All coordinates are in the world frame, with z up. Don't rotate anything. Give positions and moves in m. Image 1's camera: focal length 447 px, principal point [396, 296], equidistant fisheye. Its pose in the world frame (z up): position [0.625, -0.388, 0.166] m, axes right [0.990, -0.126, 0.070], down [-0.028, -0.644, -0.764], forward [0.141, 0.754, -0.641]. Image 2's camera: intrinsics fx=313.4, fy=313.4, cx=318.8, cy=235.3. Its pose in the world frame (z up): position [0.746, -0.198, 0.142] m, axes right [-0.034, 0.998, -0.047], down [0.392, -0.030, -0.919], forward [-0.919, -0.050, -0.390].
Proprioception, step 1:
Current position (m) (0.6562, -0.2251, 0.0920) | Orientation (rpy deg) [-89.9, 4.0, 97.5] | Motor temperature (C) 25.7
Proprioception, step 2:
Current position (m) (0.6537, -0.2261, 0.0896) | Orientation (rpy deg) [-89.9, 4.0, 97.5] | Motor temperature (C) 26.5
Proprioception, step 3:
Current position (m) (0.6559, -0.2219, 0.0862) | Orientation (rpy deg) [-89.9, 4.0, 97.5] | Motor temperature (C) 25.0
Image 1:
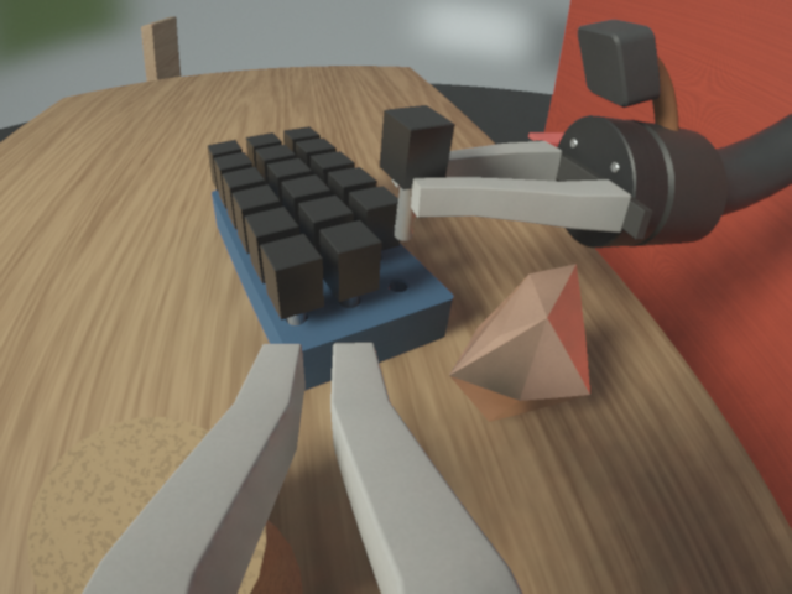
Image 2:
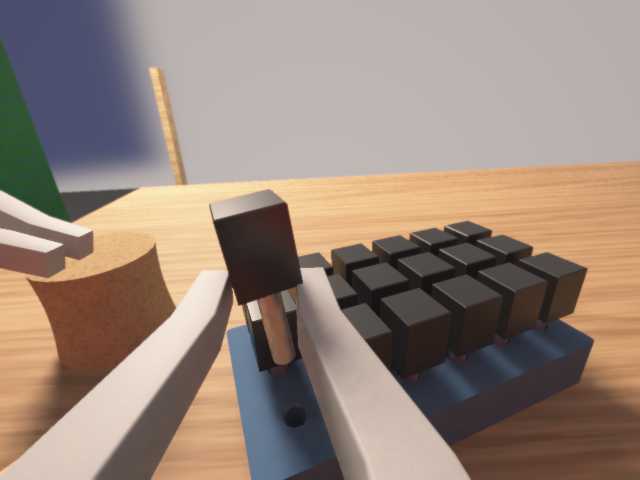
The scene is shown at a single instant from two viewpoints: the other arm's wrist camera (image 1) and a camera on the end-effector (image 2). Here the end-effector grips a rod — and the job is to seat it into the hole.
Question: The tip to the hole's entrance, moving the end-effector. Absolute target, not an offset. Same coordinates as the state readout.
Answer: (0.6559, -0.2201, 0.0554)
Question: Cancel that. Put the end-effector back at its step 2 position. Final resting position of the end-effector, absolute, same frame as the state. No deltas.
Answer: (0.6537, -0.2261, 0.0896)
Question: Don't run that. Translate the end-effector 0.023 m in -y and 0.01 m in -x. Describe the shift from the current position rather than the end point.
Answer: (-0.0100, -0.0230, 0.0000)
